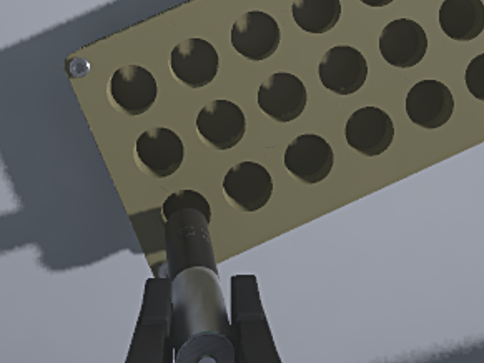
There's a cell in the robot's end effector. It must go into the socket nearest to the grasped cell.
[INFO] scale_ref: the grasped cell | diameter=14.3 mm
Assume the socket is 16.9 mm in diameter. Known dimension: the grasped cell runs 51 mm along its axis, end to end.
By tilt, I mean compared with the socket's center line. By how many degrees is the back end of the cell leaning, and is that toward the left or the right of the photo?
6.8°, toward the right.
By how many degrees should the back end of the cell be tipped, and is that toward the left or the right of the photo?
6.8°, toward the left.
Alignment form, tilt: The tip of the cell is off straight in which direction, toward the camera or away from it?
The tip is off straight by 6.4° toward the camera.
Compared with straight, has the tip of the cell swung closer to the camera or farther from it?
closer
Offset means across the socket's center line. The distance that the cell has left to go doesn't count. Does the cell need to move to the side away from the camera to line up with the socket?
No
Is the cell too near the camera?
No
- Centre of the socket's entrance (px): [185, 214]
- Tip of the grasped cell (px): [185, 227]
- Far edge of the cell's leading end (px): [184, 248]
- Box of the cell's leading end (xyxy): [164, 207, 207, 248]
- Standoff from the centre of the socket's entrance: 3.3 mm
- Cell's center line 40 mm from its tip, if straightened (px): [182, 308]
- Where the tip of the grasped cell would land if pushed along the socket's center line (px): [186, 222]
